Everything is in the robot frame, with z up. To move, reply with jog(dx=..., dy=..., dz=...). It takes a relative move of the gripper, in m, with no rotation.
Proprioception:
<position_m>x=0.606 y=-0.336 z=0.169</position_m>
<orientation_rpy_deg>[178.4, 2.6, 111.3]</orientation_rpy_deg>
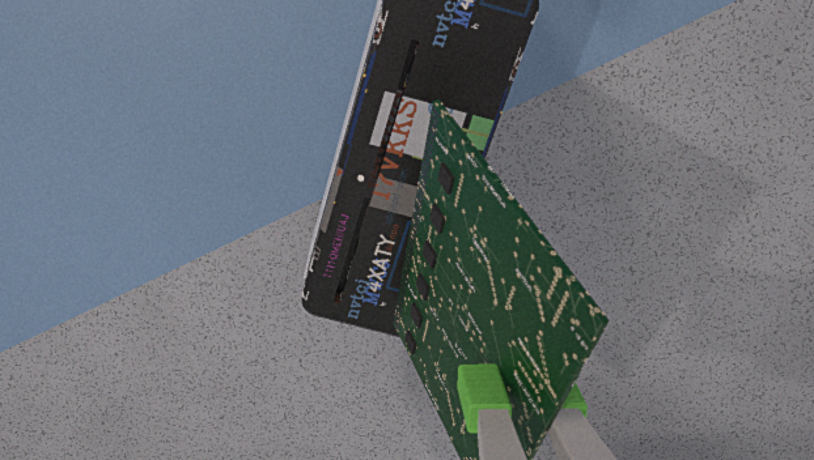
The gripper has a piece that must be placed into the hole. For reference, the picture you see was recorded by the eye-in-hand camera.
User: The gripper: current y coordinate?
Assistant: -0.336
